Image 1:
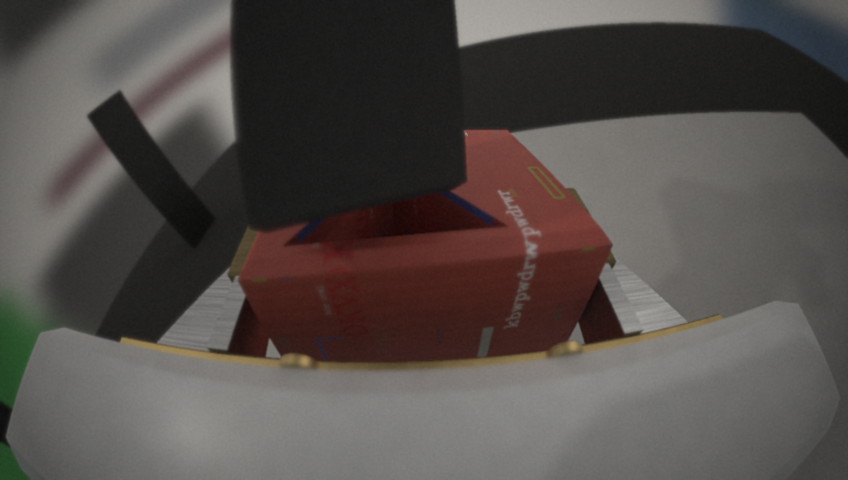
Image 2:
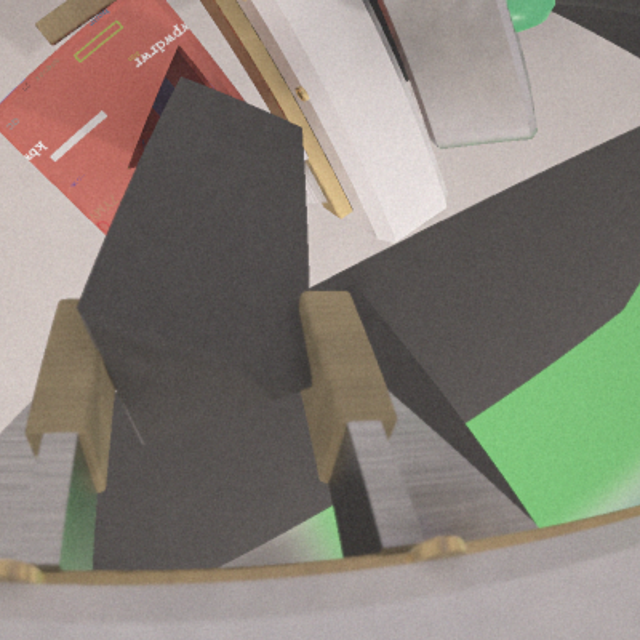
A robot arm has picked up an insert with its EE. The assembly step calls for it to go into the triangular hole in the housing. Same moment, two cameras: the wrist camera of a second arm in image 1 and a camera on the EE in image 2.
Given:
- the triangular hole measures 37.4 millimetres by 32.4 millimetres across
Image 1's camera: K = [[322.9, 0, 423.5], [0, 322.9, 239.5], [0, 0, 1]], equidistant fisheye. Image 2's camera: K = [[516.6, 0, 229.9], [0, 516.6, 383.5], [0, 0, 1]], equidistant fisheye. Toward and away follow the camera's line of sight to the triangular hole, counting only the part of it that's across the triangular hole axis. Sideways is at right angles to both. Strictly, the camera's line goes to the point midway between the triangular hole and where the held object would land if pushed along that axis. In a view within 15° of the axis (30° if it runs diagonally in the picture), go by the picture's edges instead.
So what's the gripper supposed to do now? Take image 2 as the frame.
Swing the insert's back end 20° to the right, pivoting on its tip. Twist it 32° clockwise, as seen from its back end. Move the insert 7 mm to the left and 7 mm toward the viewer. Then guide it straight in.

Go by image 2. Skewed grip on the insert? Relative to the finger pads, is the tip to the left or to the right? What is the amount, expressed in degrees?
Right, 9°
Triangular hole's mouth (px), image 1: (392, 201)
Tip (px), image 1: (347, 200)
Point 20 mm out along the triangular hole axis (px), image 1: (385, 93)
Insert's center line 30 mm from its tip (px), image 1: (332, 16)
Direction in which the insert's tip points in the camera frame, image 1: [0.07, 0.95, 0.32]
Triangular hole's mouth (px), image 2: (188, 120)
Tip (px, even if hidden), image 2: (228, 129)
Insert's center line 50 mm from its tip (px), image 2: (204, 240)
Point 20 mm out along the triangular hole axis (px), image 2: (198, 137)
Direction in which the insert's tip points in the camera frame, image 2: [0.09, -0.80, 0.59]
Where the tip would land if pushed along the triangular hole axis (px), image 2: (224, 125)
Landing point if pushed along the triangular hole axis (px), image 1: (351, 226)

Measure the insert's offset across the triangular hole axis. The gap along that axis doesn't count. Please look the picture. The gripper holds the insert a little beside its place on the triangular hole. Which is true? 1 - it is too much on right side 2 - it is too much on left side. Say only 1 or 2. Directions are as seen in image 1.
2
